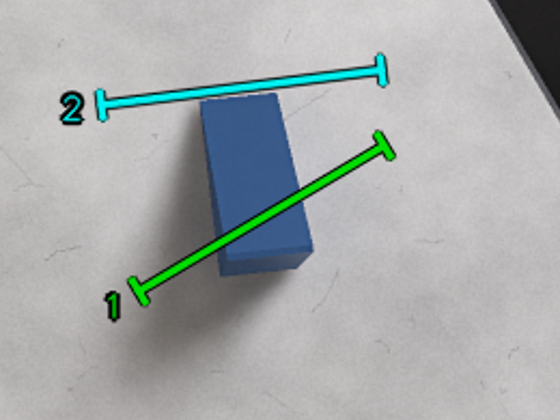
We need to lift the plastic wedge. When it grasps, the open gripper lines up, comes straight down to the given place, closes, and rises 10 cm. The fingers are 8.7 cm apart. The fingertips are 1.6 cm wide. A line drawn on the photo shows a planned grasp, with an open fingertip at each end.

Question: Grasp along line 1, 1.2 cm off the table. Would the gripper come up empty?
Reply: No.
